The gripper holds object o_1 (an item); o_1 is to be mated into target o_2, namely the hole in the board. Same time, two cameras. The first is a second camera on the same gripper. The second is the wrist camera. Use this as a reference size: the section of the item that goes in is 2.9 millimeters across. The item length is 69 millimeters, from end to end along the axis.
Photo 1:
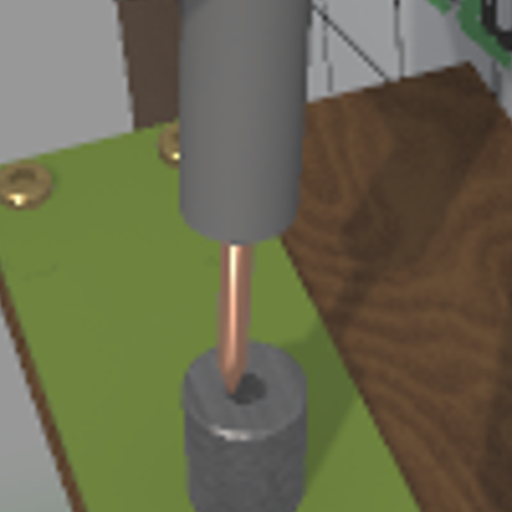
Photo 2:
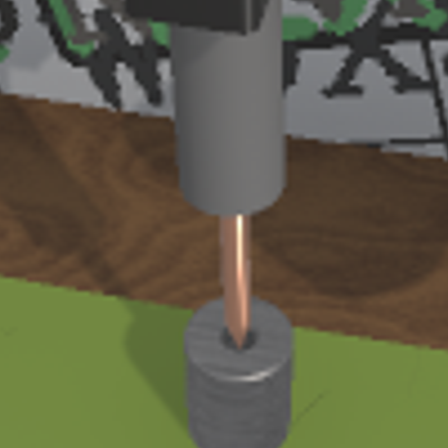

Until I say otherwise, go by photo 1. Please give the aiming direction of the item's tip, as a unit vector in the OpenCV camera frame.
[-0.04, 0.78, 0.62]
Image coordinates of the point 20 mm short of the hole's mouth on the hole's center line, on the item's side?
[243, 243]
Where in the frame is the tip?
[231, 392]
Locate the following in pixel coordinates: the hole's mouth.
[244, 386]
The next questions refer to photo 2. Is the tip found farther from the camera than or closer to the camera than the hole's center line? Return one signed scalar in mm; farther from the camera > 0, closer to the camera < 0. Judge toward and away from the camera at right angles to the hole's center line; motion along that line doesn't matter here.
-1.6
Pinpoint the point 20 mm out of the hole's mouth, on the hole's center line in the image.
[239, 211]
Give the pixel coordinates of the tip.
[239, 345]
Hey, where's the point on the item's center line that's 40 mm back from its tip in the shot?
[226, 51]
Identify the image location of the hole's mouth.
[239, 335]
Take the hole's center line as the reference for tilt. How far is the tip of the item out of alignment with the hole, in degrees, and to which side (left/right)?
2 degrees, right
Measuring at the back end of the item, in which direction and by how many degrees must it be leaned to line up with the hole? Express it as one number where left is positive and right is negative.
-2°
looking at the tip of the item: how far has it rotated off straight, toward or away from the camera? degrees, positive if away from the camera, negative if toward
-4°
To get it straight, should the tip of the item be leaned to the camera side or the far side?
Lean it 4° to the far side.
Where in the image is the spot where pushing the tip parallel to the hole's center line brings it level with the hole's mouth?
[239, 346]
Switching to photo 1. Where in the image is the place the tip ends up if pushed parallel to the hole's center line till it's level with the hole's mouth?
[231, 393]
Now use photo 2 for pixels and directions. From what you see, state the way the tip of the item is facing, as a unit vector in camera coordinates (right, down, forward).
[0.04, 0.78, 0.62]
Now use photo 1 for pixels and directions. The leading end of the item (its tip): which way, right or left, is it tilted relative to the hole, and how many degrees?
Left, 2°
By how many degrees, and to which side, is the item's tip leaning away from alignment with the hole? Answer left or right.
2 degrees, left
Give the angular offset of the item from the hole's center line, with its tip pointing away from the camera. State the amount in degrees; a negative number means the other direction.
-4
